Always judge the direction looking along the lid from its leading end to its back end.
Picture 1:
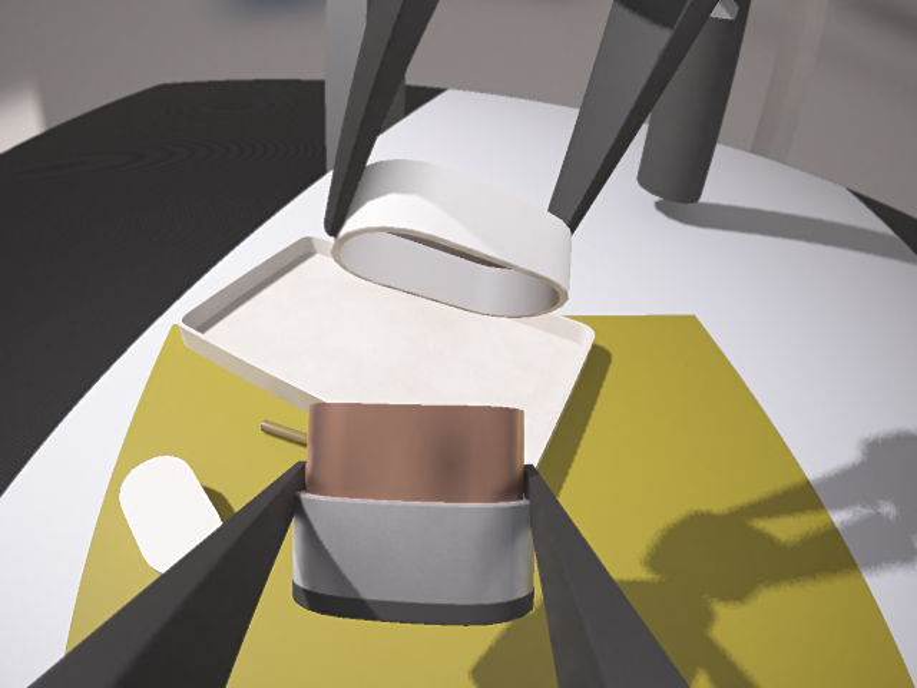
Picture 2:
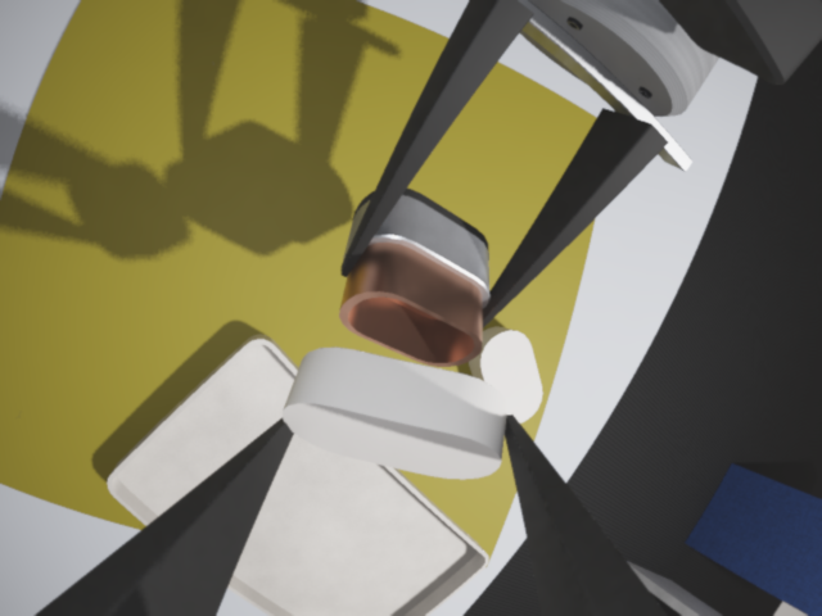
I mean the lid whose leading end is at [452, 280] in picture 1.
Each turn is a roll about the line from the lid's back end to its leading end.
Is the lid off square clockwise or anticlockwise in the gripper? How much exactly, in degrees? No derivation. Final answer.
9 deg anticlockwise
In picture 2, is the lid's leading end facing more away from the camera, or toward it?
away
